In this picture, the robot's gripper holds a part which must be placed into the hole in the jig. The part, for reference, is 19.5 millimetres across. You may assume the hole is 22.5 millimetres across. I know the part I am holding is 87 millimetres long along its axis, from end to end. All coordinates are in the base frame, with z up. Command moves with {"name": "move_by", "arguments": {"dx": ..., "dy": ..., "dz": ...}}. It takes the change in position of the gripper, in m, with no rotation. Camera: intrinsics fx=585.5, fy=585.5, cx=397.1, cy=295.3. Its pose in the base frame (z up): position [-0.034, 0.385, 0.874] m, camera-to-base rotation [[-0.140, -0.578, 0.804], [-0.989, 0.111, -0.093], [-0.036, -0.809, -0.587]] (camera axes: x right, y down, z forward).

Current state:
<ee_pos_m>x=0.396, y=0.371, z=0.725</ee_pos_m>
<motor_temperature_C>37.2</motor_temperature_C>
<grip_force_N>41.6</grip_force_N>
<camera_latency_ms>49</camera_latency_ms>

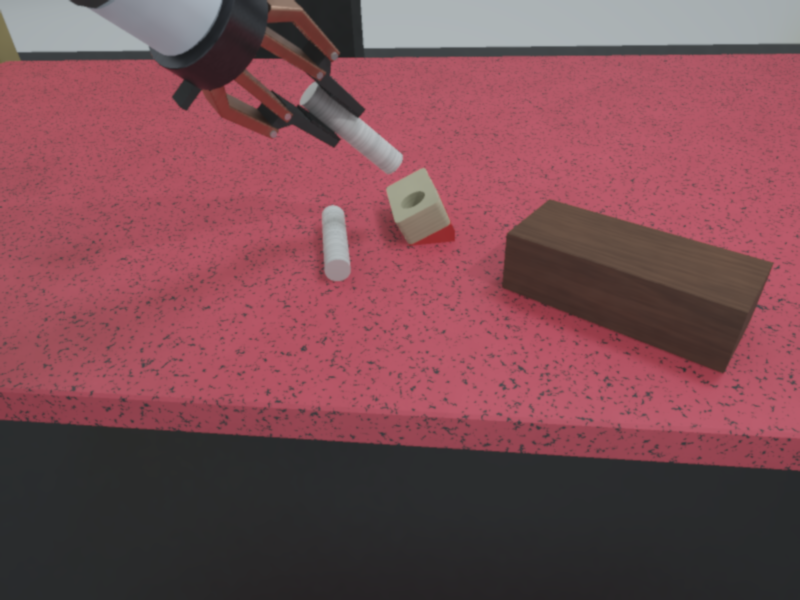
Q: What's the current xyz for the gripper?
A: x=0.396, y=0.371, z=0.725
